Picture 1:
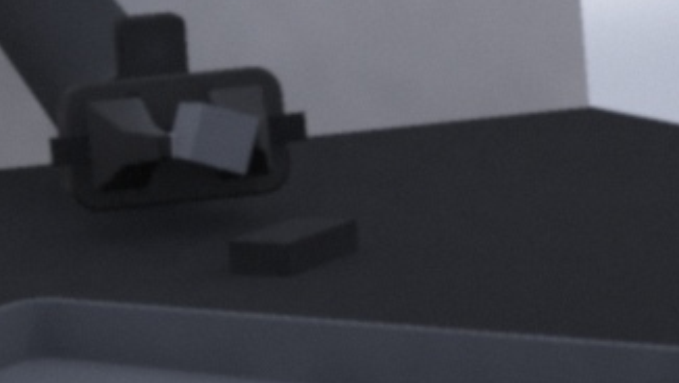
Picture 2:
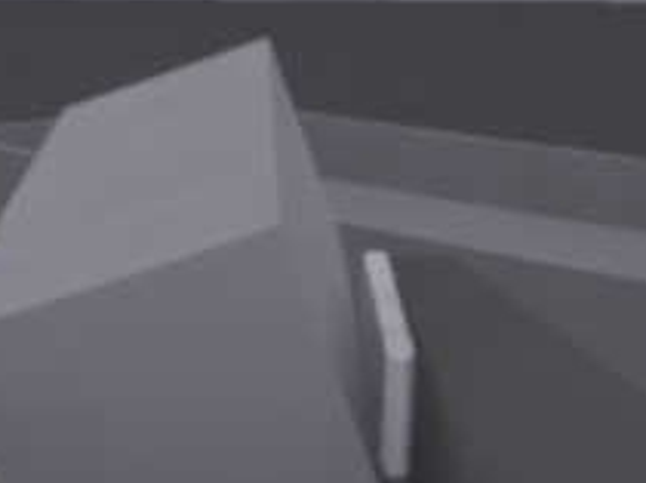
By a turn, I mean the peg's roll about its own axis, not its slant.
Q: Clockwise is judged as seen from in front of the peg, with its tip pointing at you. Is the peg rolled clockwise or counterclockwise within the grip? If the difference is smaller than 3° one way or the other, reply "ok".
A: clockwise
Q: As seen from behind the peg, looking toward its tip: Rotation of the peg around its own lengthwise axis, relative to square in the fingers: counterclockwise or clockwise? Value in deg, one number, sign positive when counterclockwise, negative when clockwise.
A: 20
